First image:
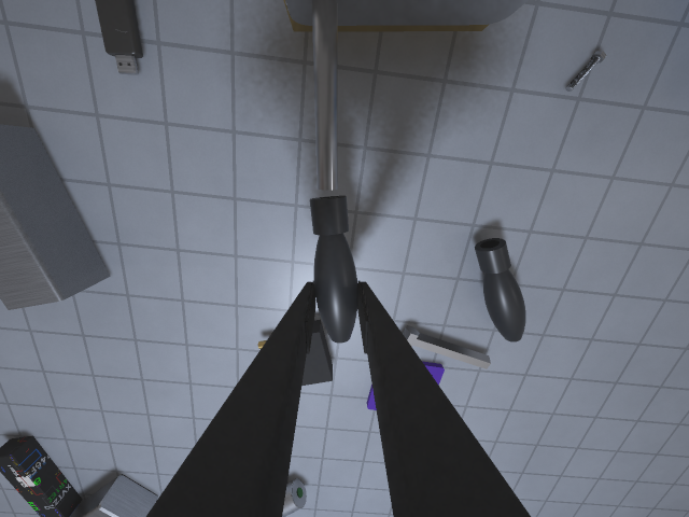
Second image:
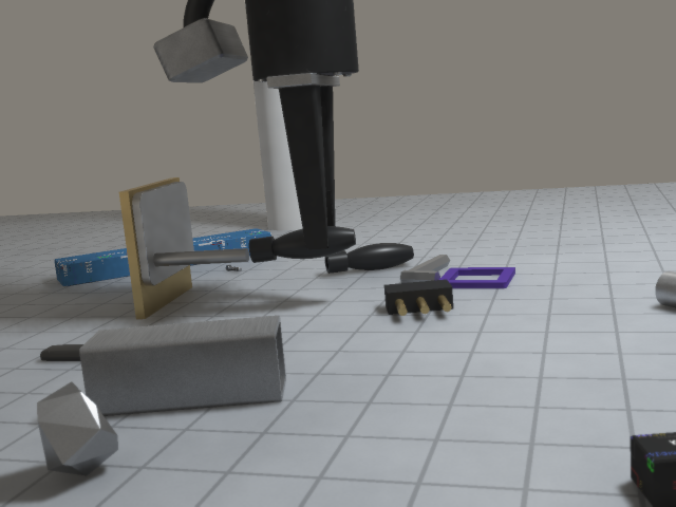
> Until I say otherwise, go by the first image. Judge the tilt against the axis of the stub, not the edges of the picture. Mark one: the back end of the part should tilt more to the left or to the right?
left

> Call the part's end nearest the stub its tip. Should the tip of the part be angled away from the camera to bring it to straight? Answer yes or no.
no

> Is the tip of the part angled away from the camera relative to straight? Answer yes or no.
yes

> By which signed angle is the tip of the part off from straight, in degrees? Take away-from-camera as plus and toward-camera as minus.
+4°

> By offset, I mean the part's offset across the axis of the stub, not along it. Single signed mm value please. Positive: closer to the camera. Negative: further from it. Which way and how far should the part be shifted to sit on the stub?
-2.3

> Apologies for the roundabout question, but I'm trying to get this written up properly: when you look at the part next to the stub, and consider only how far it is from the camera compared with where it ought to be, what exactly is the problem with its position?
It's too close to the camera
